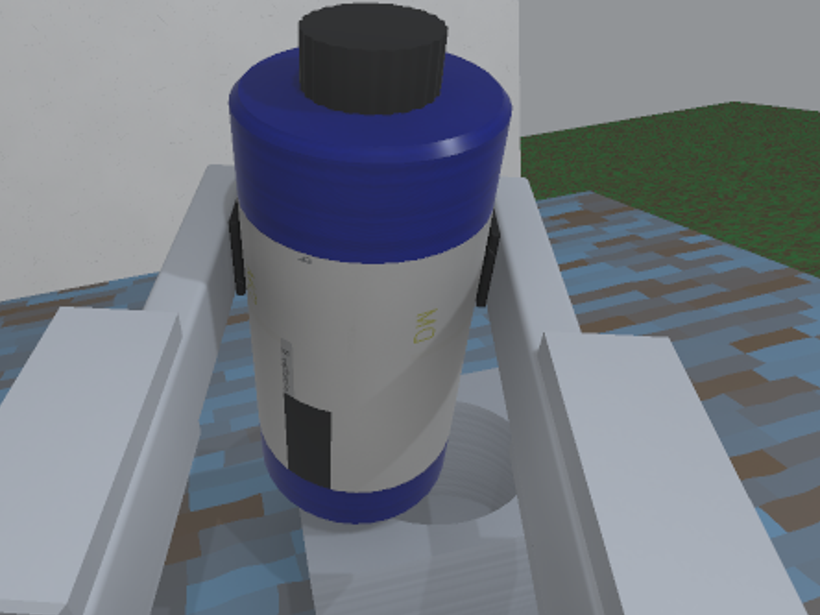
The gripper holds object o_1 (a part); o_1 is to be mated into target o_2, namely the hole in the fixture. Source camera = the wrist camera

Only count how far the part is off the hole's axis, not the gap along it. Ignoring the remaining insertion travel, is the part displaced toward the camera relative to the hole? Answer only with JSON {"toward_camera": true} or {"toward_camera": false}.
{"toward_camera": true}
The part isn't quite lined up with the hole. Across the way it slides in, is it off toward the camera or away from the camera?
toward
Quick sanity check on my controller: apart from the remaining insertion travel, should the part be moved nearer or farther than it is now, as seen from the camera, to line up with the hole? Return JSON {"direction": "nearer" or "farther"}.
{"direction": "farther"}
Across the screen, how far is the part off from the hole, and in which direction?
24.9 mm to the left
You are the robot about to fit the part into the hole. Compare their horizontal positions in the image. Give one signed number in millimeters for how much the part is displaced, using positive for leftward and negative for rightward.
+24.9 mm
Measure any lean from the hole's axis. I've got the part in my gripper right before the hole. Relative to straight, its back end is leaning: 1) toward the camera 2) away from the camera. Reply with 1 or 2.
1
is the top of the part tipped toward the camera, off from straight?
yes
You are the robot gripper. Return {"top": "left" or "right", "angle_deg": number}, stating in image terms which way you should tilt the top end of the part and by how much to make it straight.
{"top": "left", "angle_deg": 7}
